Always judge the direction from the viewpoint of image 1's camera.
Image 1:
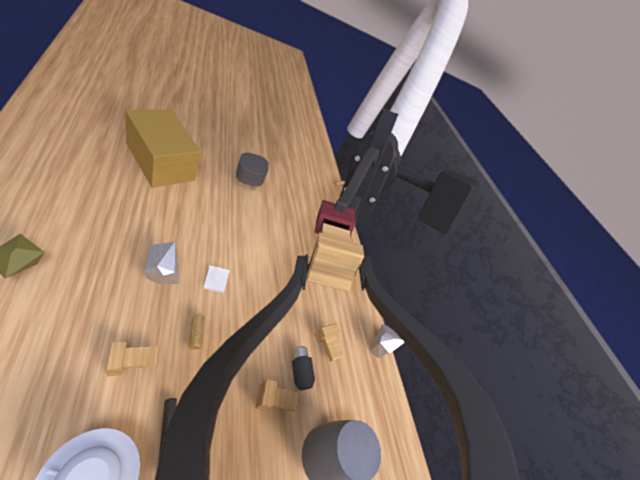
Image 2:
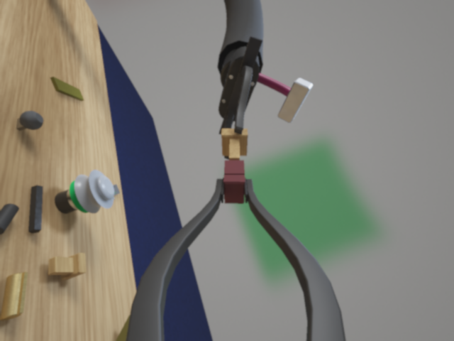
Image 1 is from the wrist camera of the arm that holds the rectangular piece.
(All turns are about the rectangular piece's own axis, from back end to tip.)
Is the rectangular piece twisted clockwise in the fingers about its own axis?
Yes

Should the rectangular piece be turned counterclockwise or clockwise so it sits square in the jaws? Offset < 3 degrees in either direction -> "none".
Counterclockwise
